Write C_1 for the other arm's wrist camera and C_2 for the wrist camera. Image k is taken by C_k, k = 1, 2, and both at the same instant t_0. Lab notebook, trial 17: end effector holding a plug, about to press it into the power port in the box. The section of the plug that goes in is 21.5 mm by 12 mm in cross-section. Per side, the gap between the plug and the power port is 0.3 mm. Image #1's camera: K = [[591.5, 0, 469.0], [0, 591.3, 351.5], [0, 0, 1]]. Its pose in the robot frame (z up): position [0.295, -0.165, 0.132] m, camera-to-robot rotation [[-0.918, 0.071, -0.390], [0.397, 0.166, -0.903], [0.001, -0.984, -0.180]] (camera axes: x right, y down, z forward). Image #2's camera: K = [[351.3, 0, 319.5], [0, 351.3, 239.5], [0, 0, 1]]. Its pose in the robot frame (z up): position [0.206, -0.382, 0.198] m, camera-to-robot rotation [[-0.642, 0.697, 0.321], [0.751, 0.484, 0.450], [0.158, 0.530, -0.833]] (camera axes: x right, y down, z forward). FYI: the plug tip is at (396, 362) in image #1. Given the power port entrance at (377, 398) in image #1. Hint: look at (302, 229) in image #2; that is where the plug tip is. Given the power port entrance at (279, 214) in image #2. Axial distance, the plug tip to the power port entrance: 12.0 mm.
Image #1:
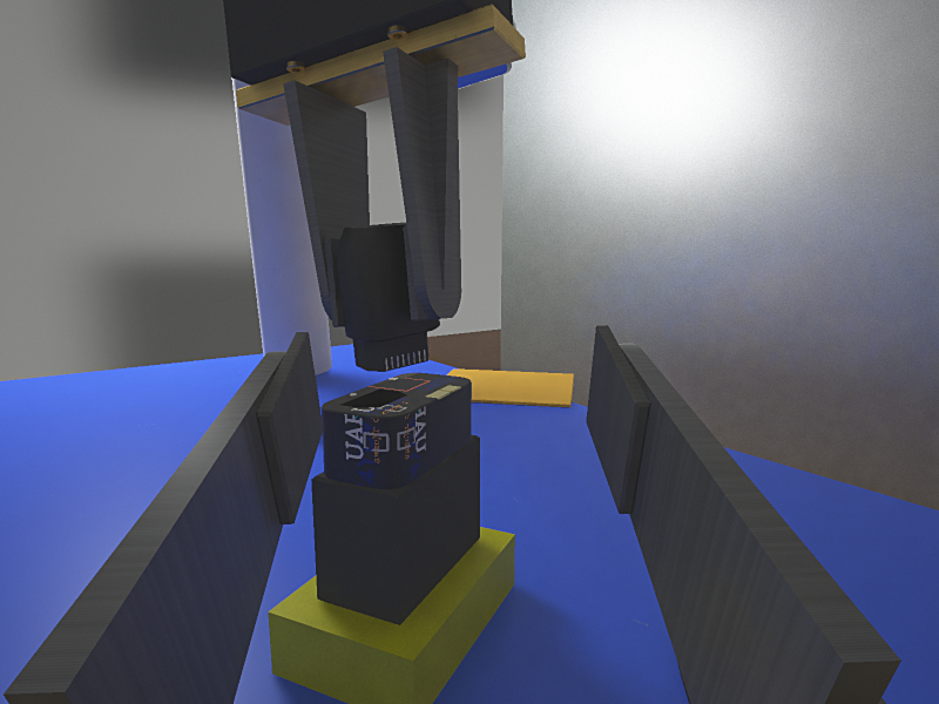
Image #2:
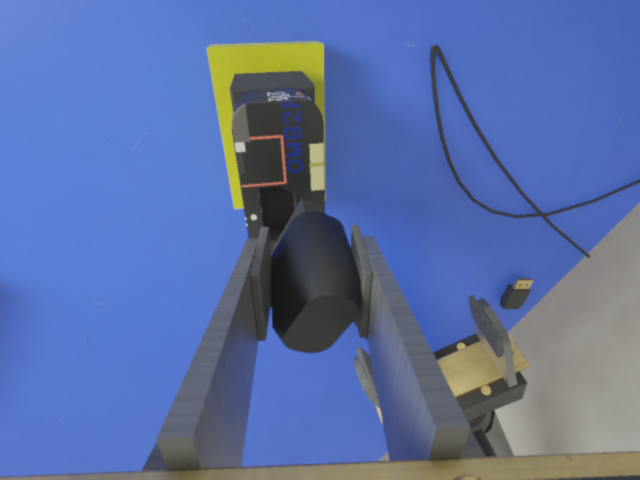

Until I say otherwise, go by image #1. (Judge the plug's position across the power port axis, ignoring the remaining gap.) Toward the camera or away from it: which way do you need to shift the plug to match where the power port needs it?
Away
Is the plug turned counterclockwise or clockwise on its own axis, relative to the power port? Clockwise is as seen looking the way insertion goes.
Clockwise
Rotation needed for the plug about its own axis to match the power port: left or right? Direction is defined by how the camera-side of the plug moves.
Right
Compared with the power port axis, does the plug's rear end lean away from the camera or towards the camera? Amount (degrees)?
4 degrees towards
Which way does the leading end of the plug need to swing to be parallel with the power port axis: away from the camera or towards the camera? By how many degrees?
4 degrees towards
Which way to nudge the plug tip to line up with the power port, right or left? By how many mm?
6.1 mm left
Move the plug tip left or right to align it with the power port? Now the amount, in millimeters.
6.1 mm left
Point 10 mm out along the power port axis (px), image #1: (376, 367)
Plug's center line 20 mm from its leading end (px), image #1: (390, 297)
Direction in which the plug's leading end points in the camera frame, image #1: [0.06, 0.96, 0.26]
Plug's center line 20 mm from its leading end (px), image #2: (310, 269)
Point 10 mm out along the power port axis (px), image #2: (281, 228)
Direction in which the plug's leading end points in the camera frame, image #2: [-0.14, -0.61, 0.78]
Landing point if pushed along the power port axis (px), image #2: (299, 212)
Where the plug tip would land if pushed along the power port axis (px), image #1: (397, 401)
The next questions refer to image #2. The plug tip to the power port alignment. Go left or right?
Left
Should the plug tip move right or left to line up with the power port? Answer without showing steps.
Left
